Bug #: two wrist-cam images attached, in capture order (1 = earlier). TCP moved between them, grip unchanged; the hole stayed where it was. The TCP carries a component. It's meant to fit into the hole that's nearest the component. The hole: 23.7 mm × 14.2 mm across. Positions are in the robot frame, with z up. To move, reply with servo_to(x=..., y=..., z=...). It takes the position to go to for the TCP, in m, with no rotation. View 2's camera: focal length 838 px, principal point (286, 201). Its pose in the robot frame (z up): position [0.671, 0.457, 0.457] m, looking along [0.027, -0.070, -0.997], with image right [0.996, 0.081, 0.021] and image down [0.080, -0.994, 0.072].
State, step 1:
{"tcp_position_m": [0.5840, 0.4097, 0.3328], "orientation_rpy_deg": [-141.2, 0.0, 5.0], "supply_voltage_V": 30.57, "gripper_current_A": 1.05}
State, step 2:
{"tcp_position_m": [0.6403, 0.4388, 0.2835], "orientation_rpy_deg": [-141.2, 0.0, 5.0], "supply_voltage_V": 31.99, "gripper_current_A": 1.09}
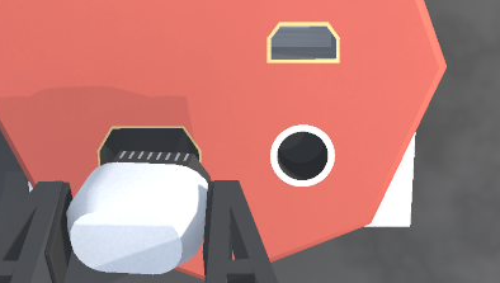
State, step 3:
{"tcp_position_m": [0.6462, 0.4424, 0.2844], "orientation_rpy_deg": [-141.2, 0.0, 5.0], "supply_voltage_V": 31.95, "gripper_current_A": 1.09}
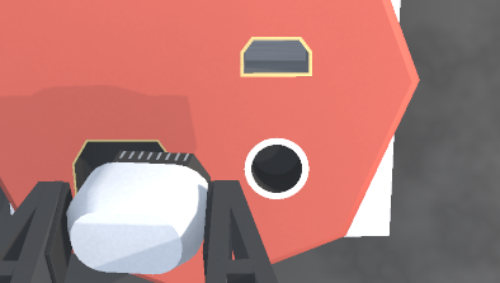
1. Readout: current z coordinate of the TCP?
0.2844 m
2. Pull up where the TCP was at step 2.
[0.6403, 0.4388, 0.2835]
